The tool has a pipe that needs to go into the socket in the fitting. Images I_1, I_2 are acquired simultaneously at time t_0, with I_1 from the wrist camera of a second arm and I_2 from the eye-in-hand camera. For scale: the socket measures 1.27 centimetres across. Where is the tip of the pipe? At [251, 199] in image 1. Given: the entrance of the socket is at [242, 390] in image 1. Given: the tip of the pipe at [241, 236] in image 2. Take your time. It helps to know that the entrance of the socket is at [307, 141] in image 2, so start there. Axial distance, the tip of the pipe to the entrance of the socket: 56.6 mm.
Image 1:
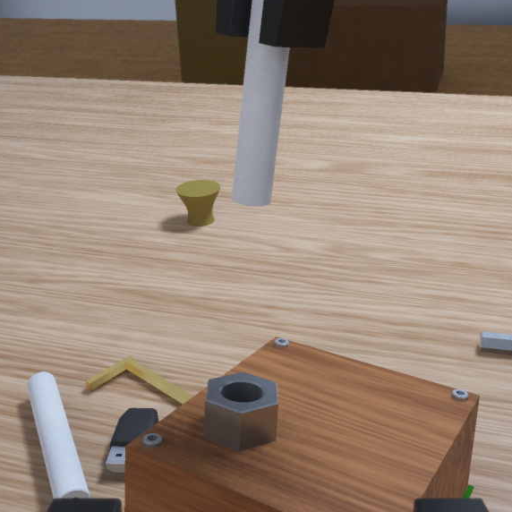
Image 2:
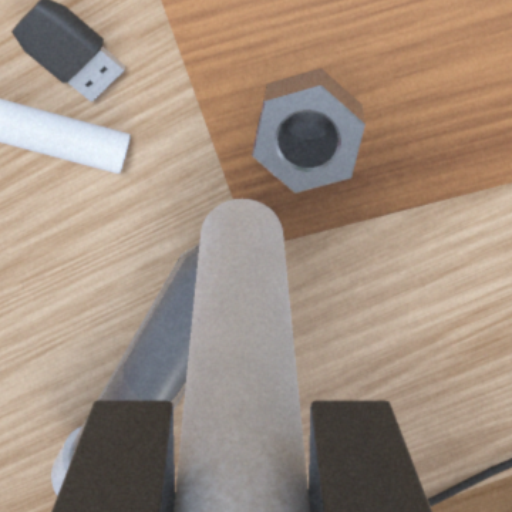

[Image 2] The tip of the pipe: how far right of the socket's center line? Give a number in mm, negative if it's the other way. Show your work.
Tip at [241, 236], socket at [307, 141]
Gap along the axis ≈ 56.6 mm
Pushed straight in, it lands at [266, 106]
Its miss has a component of 45.0 px left
Scale that way ≈ 4.81 px/mm
Offset = 45.0 / 4.81 = 9.4 mm
Answer: -9.4

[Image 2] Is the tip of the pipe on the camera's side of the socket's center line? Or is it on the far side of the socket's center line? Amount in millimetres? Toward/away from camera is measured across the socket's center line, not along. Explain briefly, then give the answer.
Image 2: tip at [241, 236], socket at [307, 141]
Image 1: tip at [251, 199], socket at [242, 390]
Let g be the gap along the axis, d the offset away from image 2's camera, and s the offset to the right in image 2
s ≈ -9.3 mm
In image 2 it looks 14.0 mm out along the axis: 0.37 g + 0.93 d + 0.07 s = 14.0
In image 1 it looks 55.1 mm out along the axis: 0.88 g - 0.29 d - 0.39 s = 55.1
Solving: g = 56.3 mm, d = -6.6 mm
Answer: 6.6 mm to the camera's side
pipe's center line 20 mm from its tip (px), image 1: [258, 135]
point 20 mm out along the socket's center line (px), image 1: [245, 329]
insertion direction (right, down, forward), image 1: [-0.05, 0.97, 0.23]
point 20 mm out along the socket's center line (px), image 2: [306, 180]
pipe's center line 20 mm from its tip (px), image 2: [241, 316]
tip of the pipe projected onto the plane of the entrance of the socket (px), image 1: [242, 372]
